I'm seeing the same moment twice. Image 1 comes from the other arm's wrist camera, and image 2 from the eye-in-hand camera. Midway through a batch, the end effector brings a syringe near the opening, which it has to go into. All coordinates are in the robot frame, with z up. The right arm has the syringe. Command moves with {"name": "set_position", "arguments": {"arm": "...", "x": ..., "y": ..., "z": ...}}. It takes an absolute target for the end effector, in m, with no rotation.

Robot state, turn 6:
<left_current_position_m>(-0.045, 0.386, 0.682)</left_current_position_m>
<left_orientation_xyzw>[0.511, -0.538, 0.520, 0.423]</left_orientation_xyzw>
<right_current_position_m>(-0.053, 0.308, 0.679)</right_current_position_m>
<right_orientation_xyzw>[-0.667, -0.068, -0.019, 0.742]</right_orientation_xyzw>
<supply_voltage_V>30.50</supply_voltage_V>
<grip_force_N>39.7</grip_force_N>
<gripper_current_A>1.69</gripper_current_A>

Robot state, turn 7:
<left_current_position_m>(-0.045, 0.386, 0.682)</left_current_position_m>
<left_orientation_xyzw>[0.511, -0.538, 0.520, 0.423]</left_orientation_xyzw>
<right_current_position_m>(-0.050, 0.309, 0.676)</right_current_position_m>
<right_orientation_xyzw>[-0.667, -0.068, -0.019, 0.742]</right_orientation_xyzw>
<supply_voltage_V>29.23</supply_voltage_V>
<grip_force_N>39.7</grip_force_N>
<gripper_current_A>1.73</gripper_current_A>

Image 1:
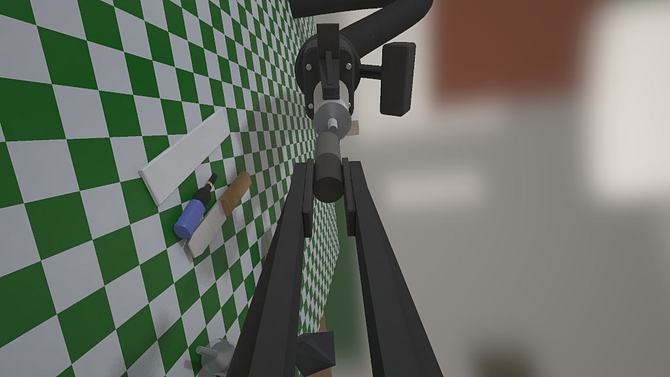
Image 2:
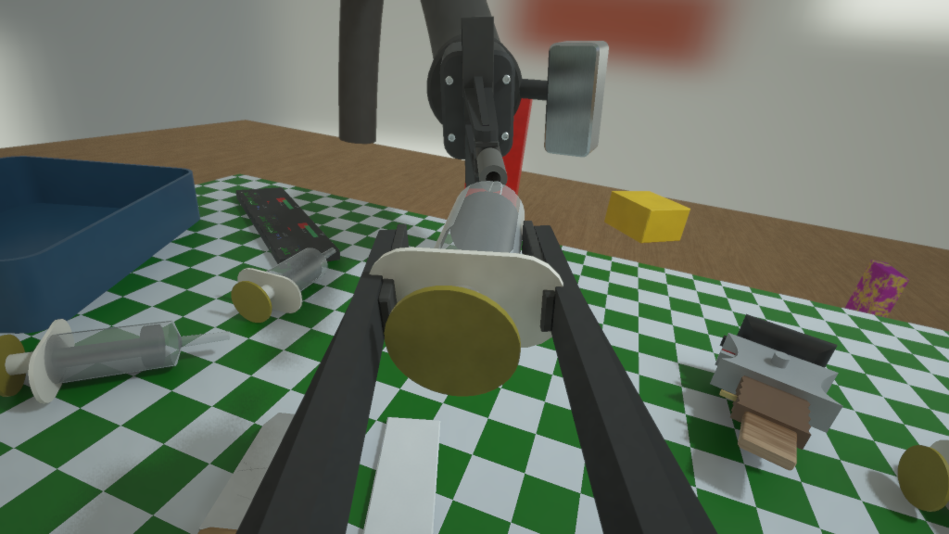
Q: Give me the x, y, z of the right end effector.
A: (-0.050, 0.309, 0.676)

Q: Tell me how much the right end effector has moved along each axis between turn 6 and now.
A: (0.003, 0.001, -0.003)

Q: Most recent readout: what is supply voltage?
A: 29.23 V
